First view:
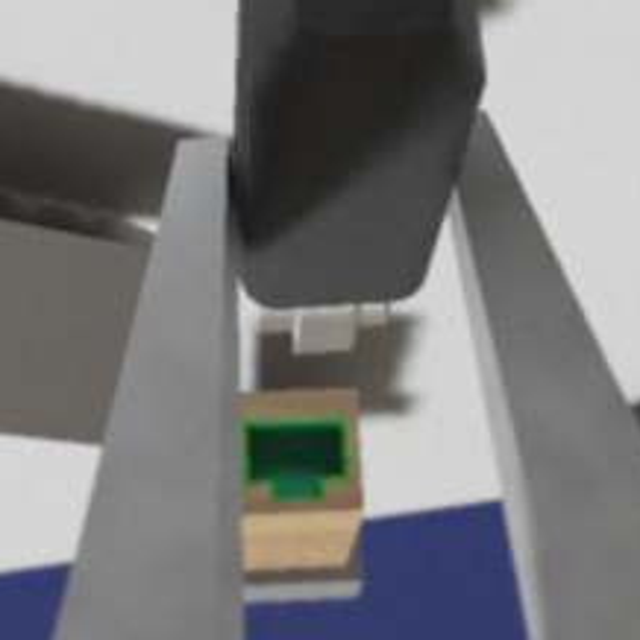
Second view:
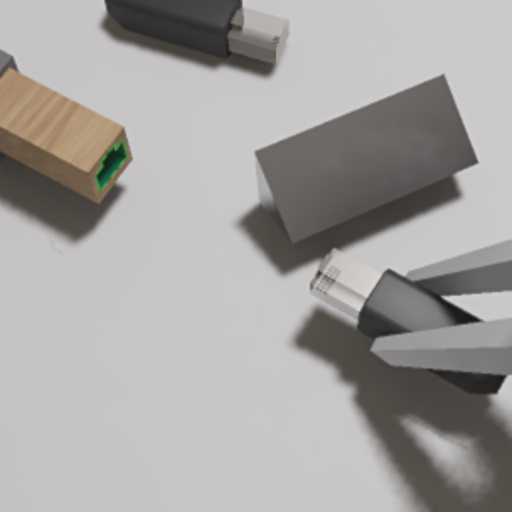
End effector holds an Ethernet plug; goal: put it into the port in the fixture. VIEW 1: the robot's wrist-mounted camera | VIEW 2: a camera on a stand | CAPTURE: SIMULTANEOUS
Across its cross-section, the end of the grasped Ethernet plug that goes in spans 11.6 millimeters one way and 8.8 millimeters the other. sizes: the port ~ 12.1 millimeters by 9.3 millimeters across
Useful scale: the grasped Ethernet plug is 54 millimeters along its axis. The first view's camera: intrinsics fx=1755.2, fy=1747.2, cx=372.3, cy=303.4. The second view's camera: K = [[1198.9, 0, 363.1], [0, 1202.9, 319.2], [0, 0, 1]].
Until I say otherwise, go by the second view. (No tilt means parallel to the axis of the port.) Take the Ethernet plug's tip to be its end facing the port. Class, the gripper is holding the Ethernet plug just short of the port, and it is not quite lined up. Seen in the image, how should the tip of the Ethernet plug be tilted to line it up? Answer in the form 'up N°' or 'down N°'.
down 2°

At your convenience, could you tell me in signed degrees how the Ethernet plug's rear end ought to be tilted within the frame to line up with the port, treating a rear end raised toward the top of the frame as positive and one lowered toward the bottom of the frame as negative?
+2°

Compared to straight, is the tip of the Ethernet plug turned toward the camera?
Yes

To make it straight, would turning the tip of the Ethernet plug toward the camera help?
No

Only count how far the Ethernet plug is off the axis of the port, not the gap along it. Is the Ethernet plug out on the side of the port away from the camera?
No

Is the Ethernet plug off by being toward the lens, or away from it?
Toward the lens, 1 mm.

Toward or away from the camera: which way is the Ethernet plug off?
Toward the camera

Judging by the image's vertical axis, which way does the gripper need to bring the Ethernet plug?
Down

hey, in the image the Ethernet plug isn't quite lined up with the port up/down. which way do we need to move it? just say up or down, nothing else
down
